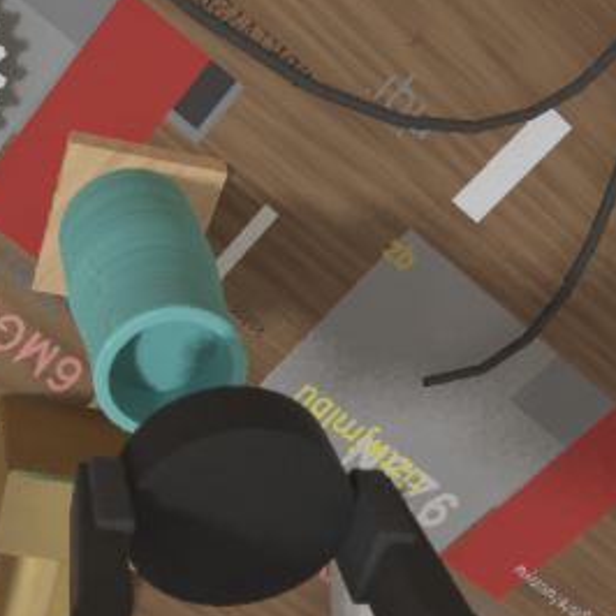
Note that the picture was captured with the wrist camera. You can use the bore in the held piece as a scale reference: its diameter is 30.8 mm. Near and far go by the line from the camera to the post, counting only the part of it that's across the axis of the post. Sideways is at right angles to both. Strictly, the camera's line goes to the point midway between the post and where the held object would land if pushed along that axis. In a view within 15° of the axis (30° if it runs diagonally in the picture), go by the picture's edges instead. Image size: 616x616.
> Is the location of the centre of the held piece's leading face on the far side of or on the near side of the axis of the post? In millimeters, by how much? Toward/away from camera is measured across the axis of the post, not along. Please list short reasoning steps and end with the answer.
Leading end at (220, 476), post at (170, 376)
Gap along the axis ≈ 32.1 mm
Pushed straight on, it lands at (187, 378)
Its miss has a component of 6.9 px to the far side
Scale that way ≈ 4.41 px/mm
Offset = 6.9 / 4.41 = 1.6 mm
So: far side, 1.6 mm
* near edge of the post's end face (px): (150, 316)
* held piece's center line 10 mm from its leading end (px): (233, 512)
